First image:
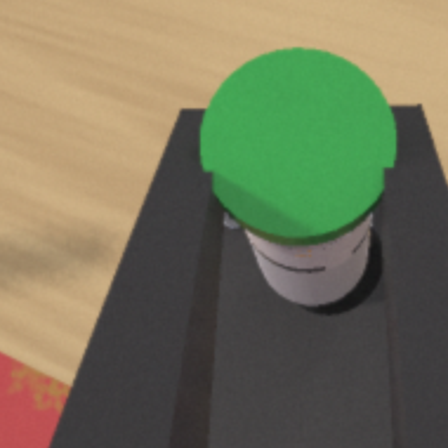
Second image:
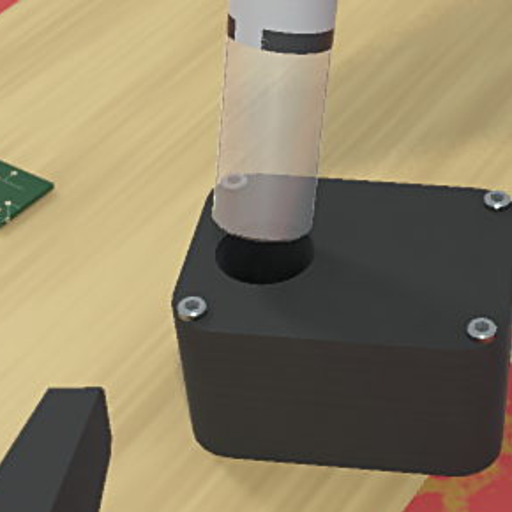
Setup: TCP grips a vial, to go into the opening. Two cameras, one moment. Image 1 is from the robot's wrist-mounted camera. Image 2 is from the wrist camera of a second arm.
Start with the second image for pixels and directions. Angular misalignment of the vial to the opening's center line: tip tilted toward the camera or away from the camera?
Toward
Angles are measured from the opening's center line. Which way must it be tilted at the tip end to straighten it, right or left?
right
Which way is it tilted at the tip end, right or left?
left
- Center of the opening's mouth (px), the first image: (331, 262)
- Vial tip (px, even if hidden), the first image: (312, 252)
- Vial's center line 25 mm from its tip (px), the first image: (309, 226)
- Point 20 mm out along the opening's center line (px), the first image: (298, 232)
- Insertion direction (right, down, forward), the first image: [0.28, 0.36, 0.89]
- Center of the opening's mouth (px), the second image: (265, 252)
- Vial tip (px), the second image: (262, 224)
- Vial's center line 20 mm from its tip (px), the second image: (270, 132)
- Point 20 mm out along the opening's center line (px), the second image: (257, 176)
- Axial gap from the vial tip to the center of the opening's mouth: 8 mm
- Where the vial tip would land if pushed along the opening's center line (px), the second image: (265, 255)
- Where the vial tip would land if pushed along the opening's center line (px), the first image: (326, 264)
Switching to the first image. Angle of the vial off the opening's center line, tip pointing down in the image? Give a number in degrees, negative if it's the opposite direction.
-7
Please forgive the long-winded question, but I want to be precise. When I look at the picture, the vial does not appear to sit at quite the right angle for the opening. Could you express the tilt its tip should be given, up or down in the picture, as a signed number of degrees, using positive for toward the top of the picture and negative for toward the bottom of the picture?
-7°
